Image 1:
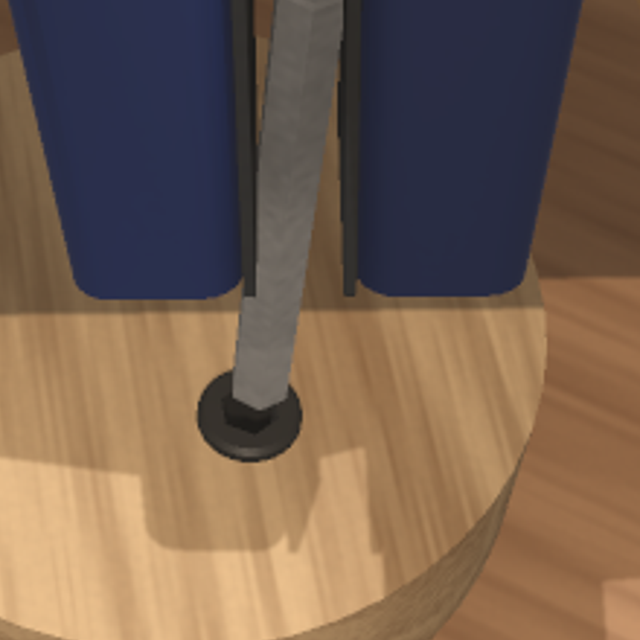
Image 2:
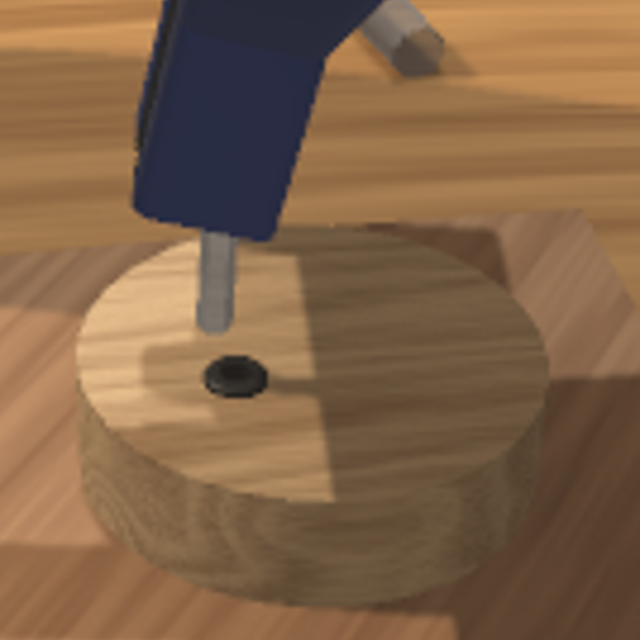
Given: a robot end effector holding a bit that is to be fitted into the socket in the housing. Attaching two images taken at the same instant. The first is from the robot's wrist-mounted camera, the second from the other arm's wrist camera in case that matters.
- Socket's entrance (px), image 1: (250, 408)
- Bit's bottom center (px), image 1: (259, 387)
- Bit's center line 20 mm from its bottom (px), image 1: (284, 191)
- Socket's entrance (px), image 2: (235, 371)
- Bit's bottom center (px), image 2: (214, 325)
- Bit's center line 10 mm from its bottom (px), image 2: (218, 253)
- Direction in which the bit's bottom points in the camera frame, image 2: [0.01, 0.68, 0.73]
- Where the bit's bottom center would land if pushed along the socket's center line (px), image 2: (213, 373)
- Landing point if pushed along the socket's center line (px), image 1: (254, 439)
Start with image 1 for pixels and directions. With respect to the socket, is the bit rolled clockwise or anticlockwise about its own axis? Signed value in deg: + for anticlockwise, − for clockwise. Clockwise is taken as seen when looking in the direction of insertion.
-10
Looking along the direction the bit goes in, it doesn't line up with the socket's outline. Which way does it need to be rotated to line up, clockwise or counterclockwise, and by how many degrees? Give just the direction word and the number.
counterclockwise 10
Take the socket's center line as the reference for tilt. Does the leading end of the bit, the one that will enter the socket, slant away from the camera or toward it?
toward
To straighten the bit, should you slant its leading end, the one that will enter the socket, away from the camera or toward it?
away
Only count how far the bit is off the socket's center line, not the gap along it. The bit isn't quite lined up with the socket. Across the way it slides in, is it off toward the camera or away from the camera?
toward
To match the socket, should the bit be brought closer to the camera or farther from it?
Farther
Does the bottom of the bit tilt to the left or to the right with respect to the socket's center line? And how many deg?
1° left
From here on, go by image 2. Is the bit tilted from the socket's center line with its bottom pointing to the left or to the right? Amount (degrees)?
2° left
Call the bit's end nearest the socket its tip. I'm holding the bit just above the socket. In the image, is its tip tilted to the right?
No
